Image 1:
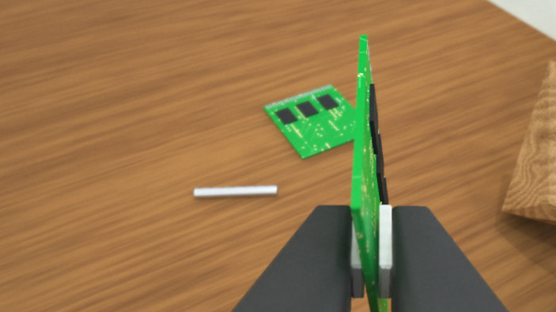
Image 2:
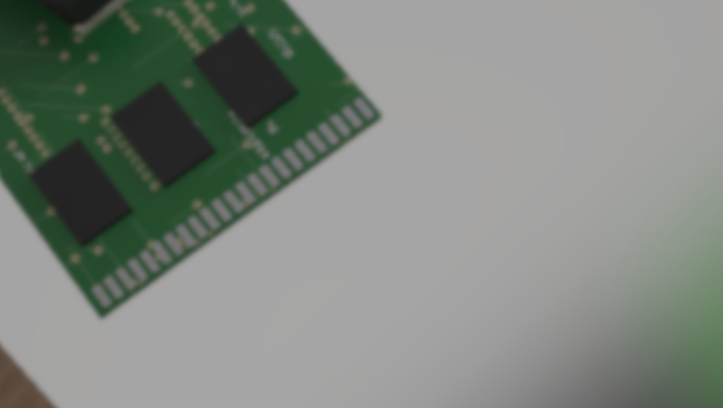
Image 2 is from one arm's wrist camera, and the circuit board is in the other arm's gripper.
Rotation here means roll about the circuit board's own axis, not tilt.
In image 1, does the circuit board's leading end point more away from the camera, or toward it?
away
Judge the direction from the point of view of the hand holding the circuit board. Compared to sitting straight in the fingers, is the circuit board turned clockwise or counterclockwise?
counterclockwise
